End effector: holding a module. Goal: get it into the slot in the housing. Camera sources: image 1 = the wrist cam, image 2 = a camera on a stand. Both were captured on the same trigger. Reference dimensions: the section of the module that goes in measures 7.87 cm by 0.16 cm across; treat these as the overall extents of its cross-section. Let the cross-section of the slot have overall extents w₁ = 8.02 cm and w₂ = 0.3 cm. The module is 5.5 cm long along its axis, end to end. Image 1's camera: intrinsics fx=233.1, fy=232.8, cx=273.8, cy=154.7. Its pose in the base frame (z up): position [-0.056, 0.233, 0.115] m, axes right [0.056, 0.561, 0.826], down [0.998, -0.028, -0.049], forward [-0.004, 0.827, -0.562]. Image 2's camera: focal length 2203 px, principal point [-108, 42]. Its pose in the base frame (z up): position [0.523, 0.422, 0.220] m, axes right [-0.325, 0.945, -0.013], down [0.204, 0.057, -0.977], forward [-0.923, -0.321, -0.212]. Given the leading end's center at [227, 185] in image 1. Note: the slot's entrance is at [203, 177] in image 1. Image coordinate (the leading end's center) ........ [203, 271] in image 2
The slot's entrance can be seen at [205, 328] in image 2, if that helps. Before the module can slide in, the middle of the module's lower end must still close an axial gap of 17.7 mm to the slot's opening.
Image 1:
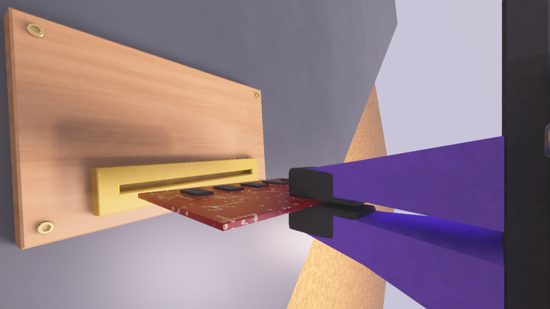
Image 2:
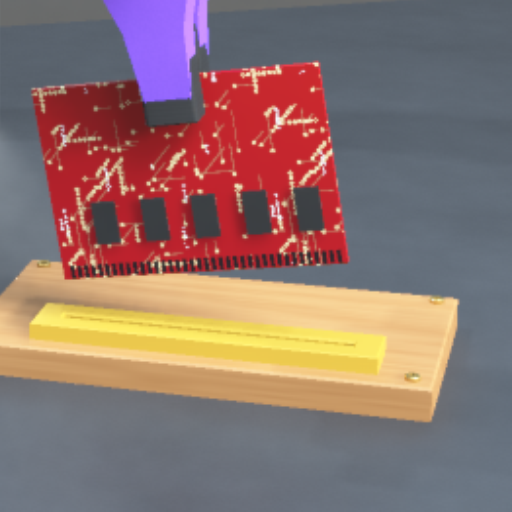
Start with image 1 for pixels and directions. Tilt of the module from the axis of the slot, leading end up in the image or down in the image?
up

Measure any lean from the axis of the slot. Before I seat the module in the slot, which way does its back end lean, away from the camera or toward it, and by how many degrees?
Toward the camera, by 9 degrees.

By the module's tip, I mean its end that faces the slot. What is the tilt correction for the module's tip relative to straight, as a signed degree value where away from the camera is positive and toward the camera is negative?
-9°

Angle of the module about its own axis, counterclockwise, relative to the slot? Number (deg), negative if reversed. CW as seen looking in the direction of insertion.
-2

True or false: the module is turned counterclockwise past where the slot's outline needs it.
False

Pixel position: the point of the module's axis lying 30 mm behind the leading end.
[271, 192]

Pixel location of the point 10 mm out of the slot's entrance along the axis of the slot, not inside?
[216, 177]

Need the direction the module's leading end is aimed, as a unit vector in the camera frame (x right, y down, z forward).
[-0.72, 0.00, 0.69]

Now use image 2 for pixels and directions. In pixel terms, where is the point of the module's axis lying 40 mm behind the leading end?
[180, 129]

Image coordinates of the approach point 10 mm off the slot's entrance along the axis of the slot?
[206, 294]

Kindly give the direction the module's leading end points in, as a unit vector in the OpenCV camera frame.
[0.18, 0.96, 0.20]

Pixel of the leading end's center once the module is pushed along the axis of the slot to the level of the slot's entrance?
[202, 333]

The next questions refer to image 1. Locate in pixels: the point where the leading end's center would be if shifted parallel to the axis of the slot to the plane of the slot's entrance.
[203, 184]

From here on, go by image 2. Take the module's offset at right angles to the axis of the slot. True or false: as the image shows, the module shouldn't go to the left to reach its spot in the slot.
True

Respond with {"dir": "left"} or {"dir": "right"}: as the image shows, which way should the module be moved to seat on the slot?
{"dir": "right"}
